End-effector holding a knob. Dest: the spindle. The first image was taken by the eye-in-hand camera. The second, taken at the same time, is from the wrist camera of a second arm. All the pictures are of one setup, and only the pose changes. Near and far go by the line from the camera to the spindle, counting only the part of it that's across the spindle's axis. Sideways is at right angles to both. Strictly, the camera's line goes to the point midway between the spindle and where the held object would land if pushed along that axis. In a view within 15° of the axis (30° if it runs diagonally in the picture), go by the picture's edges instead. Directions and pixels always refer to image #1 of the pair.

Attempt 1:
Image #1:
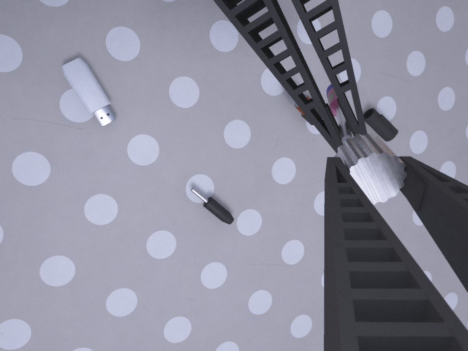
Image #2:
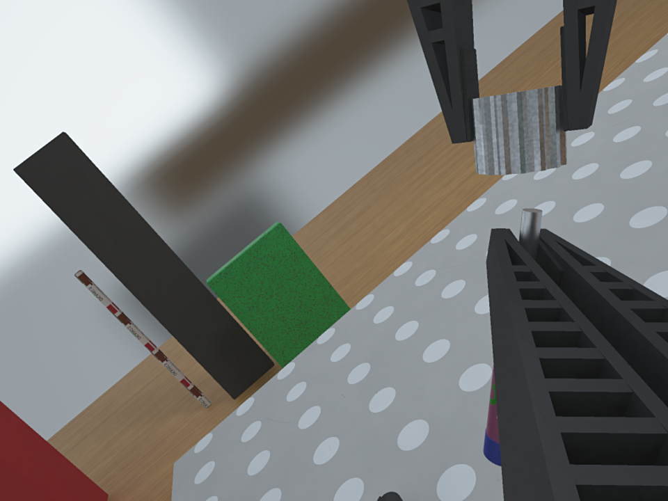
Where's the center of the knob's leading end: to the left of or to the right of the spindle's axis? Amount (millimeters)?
3 mm right
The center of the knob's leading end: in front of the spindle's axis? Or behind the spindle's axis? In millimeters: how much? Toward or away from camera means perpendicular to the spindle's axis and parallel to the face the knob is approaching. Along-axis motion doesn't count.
5 mm behind

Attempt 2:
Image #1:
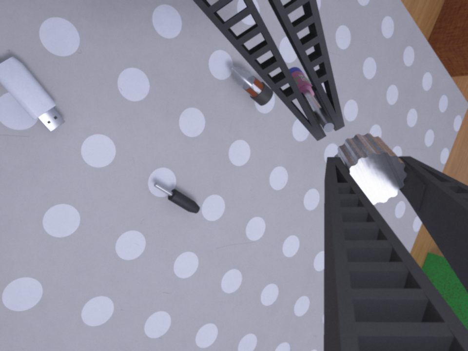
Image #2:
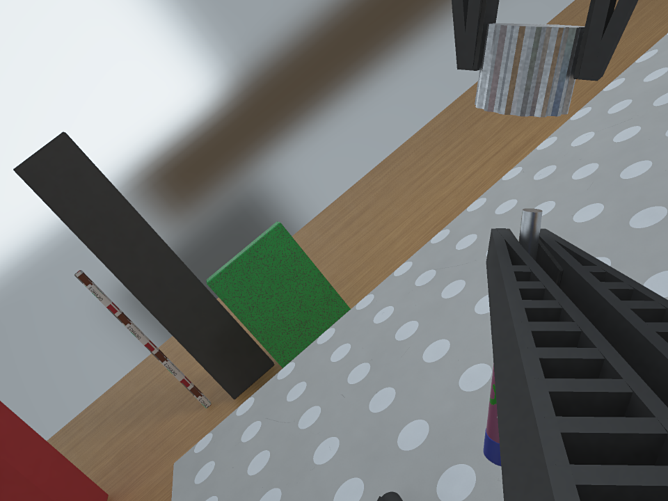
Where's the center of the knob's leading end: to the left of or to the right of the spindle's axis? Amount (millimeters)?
4 mm right
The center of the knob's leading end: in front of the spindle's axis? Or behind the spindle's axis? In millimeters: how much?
6 mm behind
